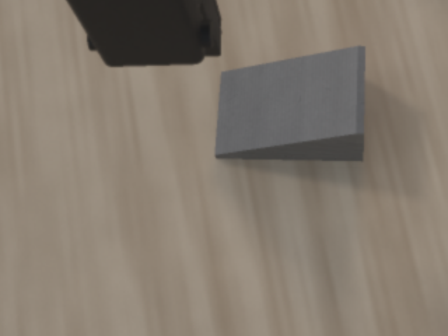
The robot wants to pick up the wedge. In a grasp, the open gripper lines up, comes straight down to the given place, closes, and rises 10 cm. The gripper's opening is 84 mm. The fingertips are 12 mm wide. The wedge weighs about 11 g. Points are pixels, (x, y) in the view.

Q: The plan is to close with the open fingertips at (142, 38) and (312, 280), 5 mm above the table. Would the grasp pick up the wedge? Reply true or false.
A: false
